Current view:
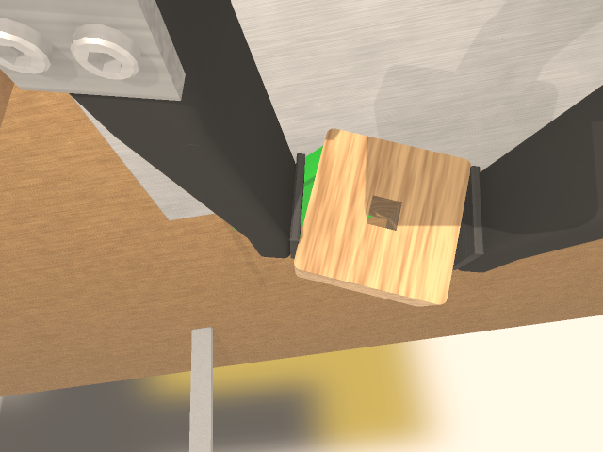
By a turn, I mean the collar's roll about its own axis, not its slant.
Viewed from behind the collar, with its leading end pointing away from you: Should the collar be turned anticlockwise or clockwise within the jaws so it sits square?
Anticlockwise
